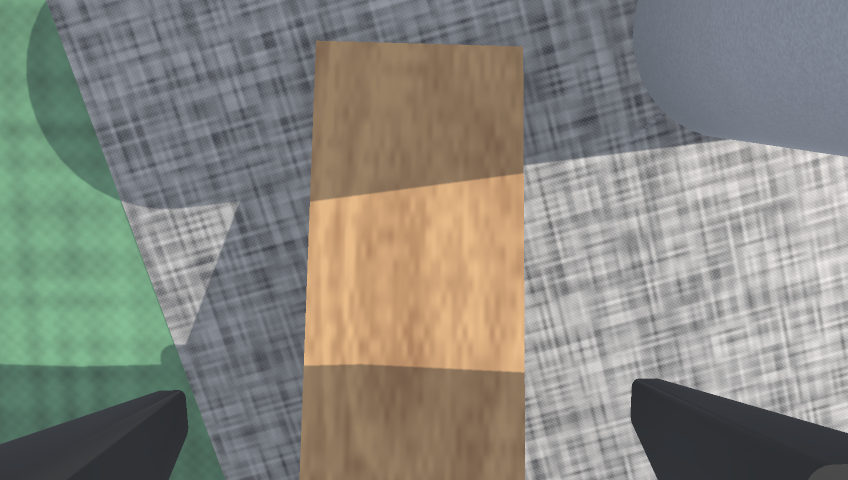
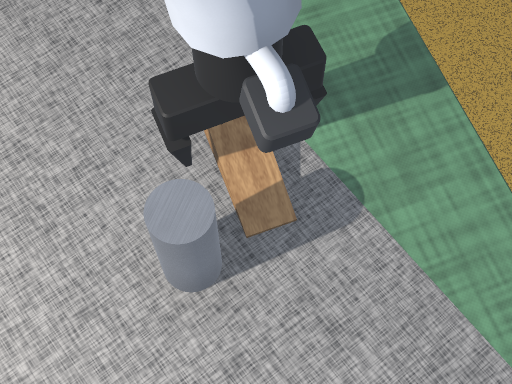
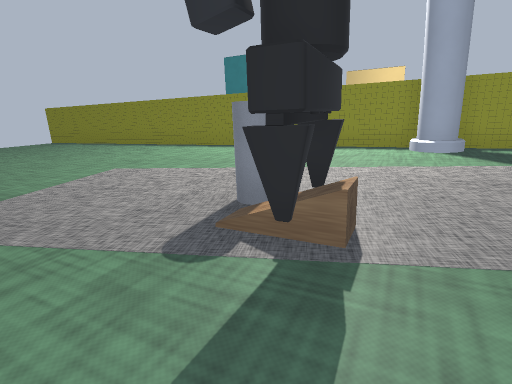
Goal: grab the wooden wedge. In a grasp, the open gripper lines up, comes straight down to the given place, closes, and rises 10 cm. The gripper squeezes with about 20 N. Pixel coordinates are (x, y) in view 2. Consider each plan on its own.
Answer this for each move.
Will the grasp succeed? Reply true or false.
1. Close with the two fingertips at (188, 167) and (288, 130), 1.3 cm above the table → true
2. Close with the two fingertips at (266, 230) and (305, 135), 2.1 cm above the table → false
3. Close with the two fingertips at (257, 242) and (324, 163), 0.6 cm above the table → false
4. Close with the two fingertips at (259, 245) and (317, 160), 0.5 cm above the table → false
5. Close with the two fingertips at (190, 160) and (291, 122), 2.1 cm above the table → true
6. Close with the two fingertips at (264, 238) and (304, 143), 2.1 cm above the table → false
